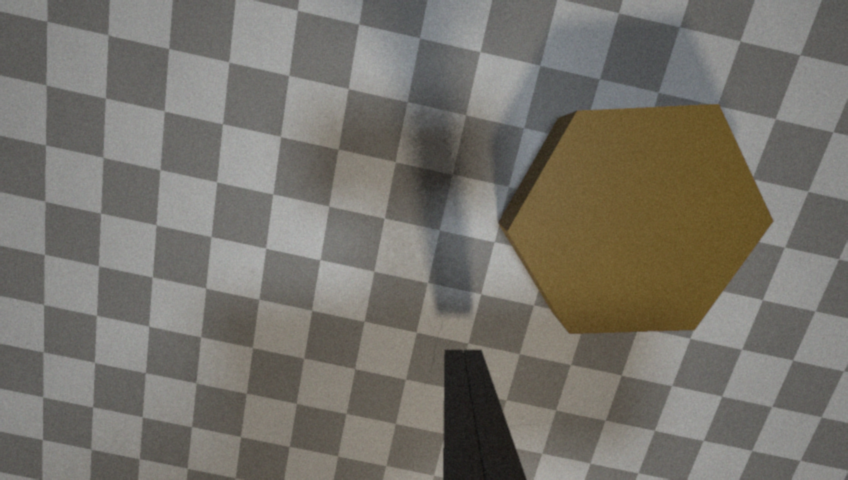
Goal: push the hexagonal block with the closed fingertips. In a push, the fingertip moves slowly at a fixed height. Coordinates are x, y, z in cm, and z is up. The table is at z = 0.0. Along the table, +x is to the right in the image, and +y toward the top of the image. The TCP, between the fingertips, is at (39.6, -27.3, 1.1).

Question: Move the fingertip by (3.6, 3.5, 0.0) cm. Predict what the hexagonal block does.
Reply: It slides along with almost no turn.
